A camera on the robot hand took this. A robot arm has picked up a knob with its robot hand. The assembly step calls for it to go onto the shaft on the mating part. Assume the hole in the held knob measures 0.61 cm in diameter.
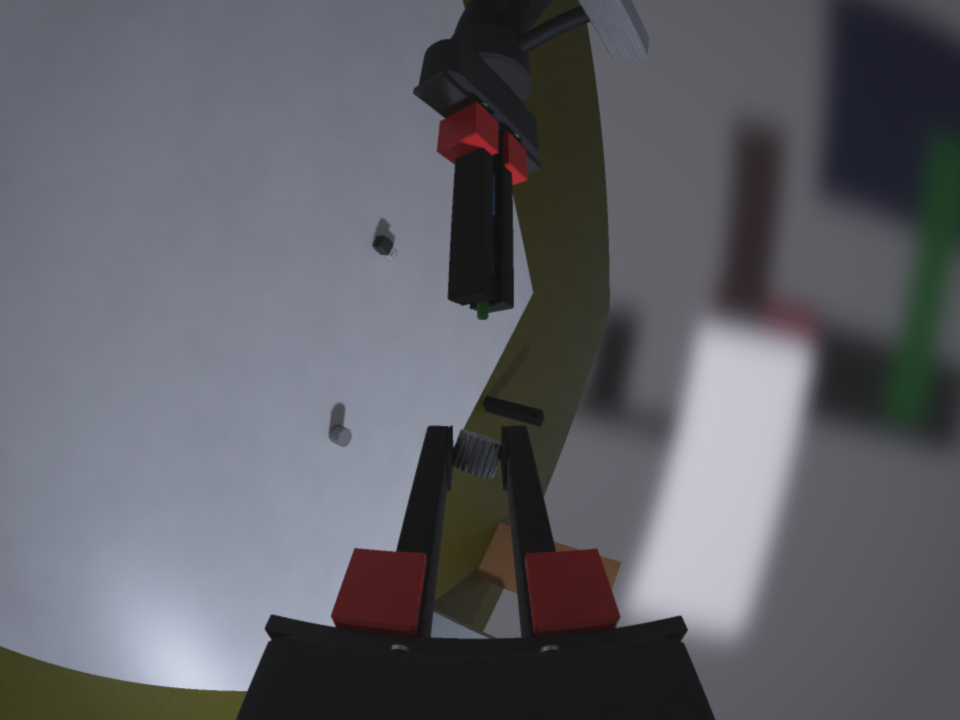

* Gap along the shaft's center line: 58.1 mm
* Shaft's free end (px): (482, 319)
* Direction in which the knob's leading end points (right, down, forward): [0.34, -0.94, 0.09]
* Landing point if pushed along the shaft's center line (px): (482, 318)
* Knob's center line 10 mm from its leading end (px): (476, 456)
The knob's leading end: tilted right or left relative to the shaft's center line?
Right
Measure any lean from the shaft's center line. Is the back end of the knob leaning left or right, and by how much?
Left, 20°
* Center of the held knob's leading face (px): (483, 437)
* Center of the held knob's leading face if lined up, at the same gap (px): (482, 437)
